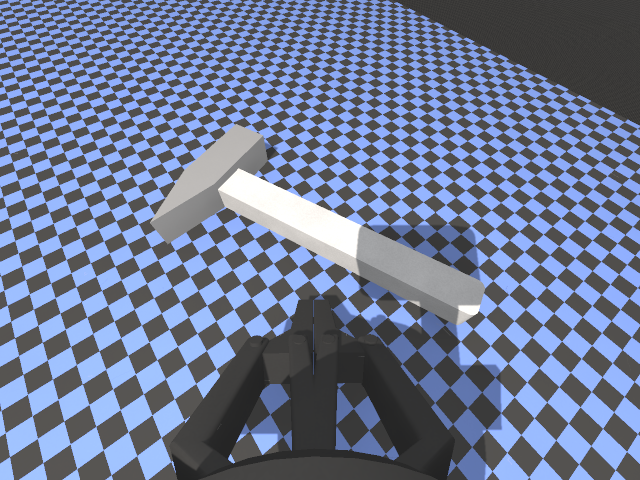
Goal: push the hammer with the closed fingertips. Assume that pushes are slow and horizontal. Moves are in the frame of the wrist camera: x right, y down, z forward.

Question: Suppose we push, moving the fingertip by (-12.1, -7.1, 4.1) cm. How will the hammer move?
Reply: It slides, and turns clockwise by about 45° (seen from above).
